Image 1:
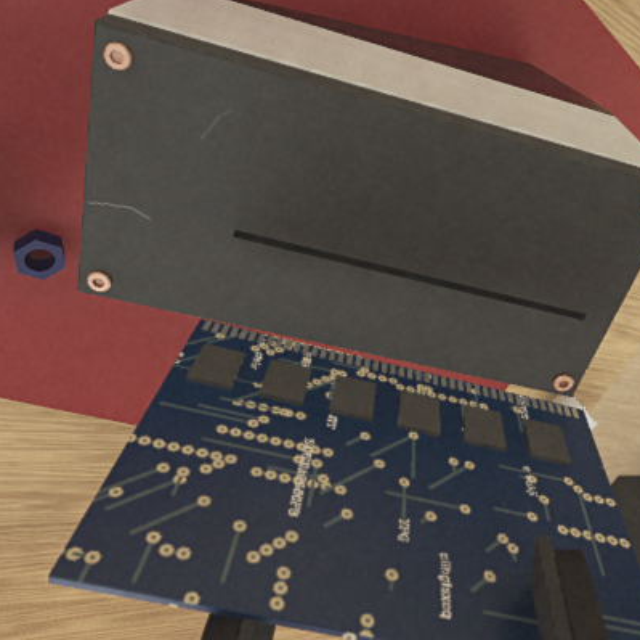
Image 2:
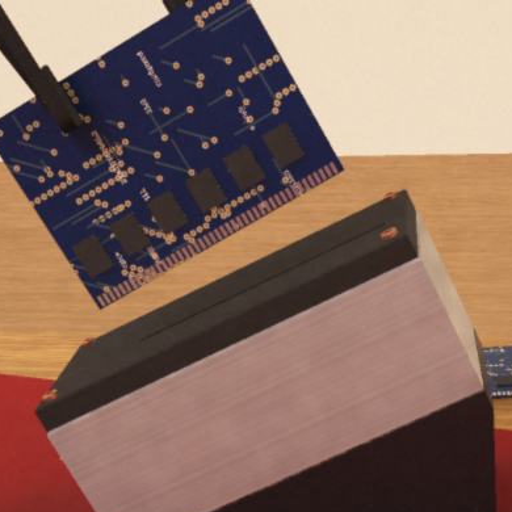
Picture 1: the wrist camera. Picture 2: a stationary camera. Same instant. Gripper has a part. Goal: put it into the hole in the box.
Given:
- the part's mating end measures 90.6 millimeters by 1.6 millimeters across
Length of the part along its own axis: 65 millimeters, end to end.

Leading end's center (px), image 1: (397, 368)
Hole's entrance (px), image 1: (418, 277)
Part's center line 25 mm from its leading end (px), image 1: (394, 443)
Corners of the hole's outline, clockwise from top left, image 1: (242, 231), (580, 312), (577, 319), (240, 238)
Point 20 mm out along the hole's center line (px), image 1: (422, 324)
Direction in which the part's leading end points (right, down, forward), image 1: [0.00, -0.42, 0.91]
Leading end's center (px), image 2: (220, 241)
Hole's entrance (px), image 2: (259, 283)
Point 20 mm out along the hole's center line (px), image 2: (230, 229)
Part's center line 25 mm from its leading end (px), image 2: (177, 170)
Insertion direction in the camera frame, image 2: [0.43, 0.82, 0.37]
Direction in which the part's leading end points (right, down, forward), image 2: [0.49, 0.82, 0.31]
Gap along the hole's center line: 20.2 mm
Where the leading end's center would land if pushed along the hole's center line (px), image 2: (250, 297)
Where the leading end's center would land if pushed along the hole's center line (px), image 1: (396, 317)
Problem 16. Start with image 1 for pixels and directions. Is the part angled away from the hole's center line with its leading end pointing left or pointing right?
Right
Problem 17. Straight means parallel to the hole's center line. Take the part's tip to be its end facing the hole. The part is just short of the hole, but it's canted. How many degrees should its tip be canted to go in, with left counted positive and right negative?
+2°
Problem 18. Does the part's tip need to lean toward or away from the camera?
It needs to lean toward the camera.
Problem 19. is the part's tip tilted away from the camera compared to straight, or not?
yes
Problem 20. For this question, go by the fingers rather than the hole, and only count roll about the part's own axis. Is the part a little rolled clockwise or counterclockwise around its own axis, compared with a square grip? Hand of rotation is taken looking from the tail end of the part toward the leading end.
Clockwise
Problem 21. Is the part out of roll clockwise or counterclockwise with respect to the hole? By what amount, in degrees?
1° counterclockwise
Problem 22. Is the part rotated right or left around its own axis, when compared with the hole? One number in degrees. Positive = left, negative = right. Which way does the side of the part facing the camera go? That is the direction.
1
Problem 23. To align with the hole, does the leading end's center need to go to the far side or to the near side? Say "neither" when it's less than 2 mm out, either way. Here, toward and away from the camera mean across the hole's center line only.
Near side
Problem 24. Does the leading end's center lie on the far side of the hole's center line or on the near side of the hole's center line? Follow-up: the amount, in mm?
11.7 mm to the far side
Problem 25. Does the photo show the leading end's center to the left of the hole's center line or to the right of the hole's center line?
Left
